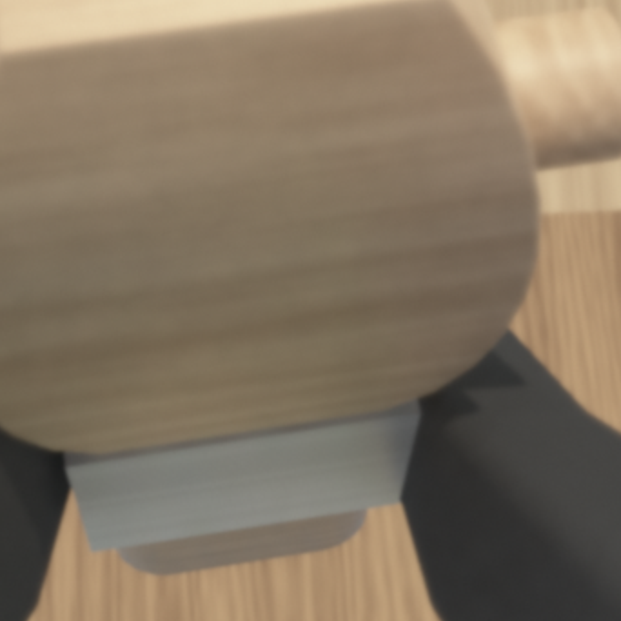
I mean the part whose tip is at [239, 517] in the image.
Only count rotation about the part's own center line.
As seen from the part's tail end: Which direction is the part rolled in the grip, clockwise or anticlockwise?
Anticlockwise
